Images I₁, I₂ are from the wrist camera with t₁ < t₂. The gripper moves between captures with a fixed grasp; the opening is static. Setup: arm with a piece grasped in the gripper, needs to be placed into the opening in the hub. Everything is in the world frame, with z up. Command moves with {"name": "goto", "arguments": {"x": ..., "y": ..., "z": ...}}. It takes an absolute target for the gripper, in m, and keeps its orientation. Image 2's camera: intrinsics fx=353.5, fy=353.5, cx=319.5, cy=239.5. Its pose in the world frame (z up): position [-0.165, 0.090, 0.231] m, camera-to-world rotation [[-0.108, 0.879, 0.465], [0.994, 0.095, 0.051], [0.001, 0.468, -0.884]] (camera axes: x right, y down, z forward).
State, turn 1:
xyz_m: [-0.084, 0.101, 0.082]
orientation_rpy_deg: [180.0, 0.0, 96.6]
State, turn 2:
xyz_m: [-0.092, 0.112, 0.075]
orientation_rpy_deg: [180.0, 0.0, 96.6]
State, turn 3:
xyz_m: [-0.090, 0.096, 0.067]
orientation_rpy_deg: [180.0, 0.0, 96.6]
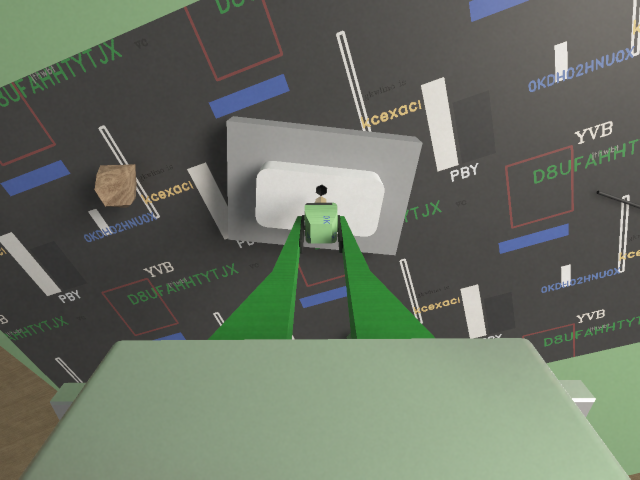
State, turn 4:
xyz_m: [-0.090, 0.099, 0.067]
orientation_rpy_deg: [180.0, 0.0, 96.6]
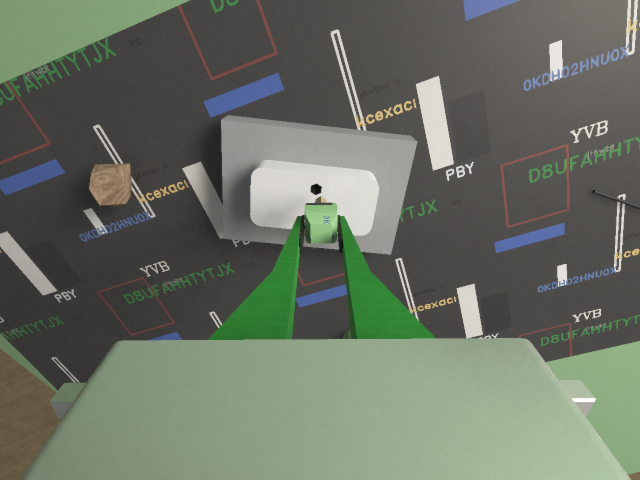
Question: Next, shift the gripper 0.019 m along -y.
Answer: {"name": "goto", "arguments": {"x": -0.090, "y": 0.080, "z": 0.067}}
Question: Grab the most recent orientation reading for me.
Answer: [180.0, 0.0, 96.6]
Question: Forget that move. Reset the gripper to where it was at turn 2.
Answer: {"name": "goto", "arguments": {"x": -0.092, "y": 0.112, "z": 0.075}}
